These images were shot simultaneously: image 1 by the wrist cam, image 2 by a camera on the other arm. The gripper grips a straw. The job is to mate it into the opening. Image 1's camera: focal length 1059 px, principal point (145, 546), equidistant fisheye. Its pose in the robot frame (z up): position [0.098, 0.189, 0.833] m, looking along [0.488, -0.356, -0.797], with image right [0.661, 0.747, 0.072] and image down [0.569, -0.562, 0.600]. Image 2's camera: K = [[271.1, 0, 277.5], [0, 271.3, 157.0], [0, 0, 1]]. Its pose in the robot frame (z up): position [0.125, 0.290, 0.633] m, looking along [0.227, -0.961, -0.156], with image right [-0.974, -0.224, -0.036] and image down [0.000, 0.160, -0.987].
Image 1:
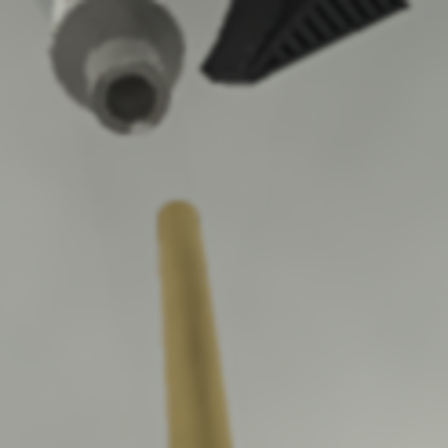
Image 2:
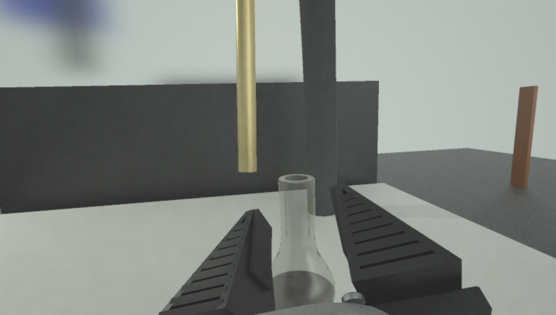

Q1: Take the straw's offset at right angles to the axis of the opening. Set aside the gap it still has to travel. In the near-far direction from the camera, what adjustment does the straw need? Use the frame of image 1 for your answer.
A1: Move it nearer the camera.
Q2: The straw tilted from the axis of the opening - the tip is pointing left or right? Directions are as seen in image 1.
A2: Right
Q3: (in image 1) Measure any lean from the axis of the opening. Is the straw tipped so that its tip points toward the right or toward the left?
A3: Its tip points toward the right.
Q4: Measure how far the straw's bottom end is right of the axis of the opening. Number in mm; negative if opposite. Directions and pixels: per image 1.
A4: 2.4
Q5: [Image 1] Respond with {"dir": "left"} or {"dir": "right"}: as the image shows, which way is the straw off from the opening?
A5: {"dir": "right"}
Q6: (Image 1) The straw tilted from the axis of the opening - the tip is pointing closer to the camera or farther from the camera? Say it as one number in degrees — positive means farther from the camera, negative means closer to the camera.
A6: -0.8
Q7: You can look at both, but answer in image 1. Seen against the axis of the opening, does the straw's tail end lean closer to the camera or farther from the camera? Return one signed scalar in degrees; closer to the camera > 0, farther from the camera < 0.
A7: -0.8
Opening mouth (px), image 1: (131, 98)
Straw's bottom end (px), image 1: (178, 219)
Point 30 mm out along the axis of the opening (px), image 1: (140, 132)
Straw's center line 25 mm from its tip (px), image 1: (182, 262)
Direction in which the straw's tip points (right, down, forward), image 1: [-0.01, -0.63, 0.78]
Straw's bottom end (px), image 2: (247, 171)
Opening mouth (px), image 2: (296, 177)
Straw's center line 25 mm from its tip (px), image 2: (246, 124)
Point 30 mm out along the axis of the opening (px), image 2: (294, 114)
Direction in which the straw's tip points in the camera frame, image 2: [0.00, 1.00, 0.09]
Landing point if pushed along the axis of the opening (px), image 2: (247, 172)
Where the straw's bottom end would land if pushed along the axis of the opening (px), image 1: (177, 218)
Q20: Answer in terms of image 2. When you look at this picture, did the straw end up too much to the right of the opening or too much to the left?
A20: left
